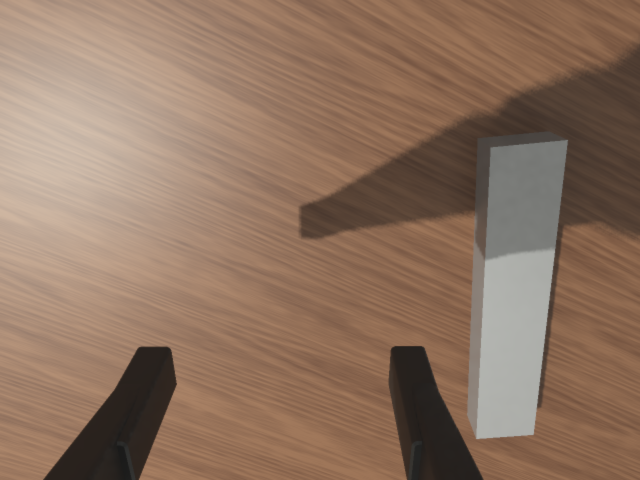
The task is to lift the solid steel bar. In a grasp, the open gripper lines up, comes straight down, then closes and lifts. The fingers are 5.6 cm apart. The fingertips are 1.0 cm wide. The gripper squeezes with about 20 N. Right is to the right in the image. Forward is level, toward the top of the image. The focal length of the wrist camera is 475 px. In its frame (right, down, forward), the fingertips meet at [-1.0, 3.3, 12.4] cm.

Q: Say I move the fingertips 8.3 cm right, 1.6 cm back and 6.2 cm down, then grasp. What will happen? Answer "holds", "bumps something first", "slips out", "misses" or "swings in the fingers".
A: holds
